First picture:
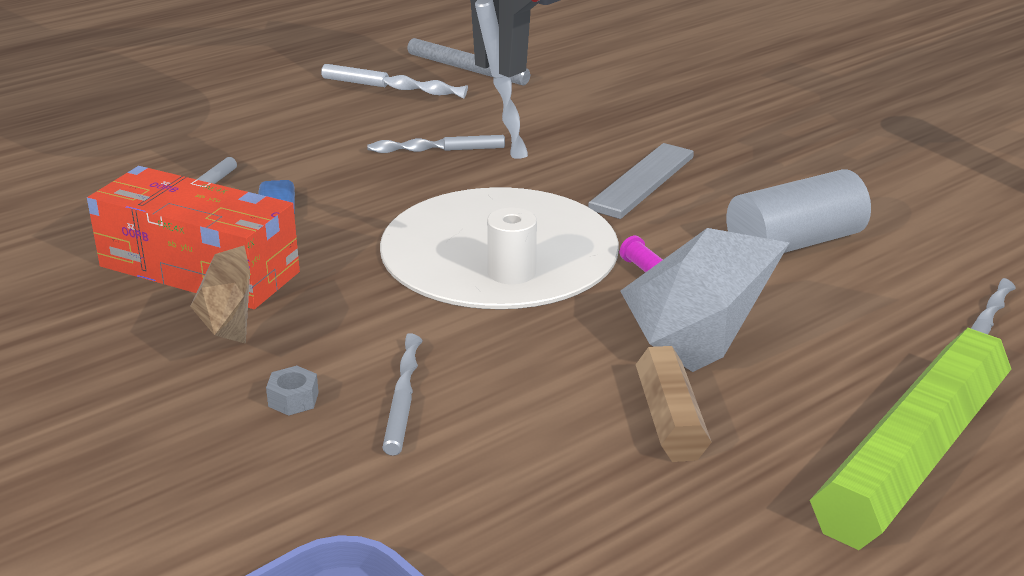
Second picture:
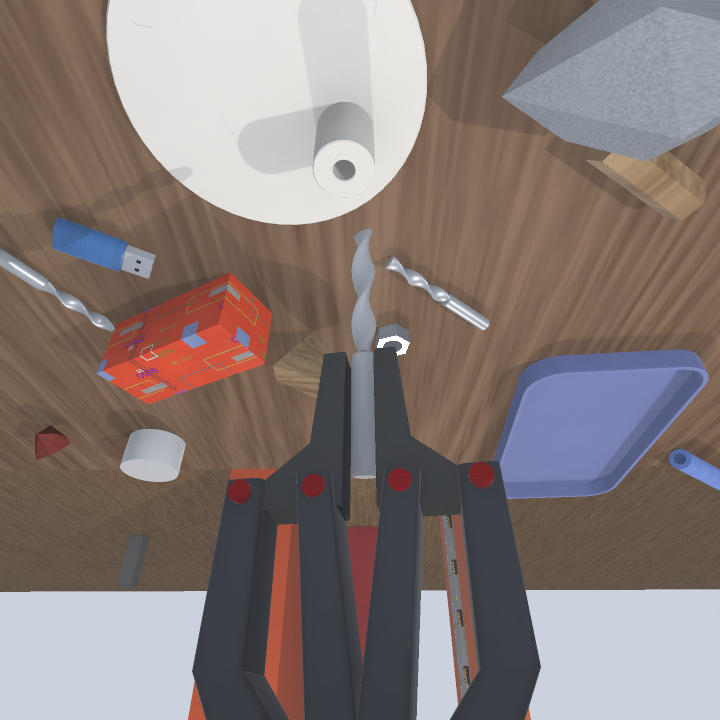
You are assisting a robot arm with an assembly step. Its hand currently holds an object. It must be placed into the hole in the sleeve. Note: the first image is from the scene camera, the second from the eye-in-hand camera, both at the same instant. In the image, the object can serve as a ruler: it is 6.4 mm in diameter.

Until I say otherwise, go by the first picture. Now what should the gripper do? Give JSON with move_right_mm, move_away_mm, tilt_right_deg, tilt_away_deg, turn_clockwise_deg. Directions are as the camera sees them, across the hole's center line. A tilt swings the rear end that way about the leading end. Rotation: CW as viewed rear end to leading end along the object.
{"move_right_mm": -2.8, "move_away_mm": 5.4, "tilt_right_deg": 11, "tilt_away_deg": 9, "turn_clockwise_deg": 0}
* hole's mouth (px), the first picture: [512, 218]
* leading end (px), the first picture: [519, 156]
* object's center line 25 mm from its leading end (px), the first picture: [506, 101]
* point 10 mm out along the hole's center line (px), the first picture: [512, 196]
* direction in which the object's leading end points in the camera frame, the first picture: [0.19, 0.74, 0.64]
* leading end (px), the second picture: [363, 234]
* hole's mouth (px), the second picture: [343, 170]
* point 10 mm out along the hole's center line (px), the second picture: [343, 189]
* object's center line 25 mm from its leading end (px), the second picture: [363, 313]
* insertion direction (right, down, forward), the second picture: [0.00, -0.80, 0.60]
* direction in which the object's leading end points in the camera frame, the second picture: [0.00, -0.92, 0.38]
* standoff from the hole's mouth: 30.0 mm
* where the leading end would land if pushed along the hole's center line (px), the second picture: [362, 173]
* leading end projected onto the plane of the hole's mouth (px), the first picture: [519, 225]
